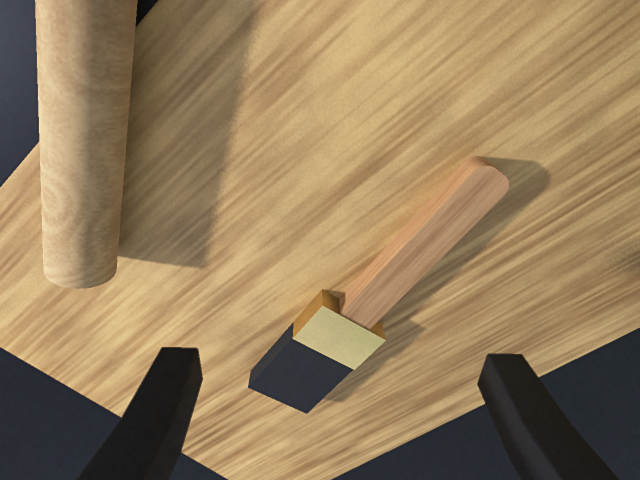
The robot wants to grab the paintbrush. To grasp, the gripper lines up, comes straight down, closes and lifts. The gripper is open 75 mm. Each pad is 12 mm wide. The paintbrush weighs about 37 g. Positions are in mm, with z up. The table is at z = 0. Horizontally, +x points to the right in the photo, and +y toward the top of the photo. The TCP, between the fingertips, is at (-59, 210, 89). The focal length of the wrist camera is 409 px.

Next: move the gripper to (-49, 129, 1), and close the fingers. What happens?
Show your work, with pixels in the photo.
Open fingertips: (278, 348) and (413, 350)
Their height above the table: 1 mm
Way in: a finger hits the paintbrush at (276, 370).
Answer: A finger hits the paintbrush on the way in.

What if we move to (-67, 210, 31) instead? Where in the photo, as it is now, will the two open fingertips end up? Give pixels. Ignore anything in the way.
(214, 250) and (407, 255)

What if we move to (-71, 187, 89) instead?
(169, 421) and (424, 425)

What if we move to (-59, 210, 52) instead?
(226, 282) and (444, 287)
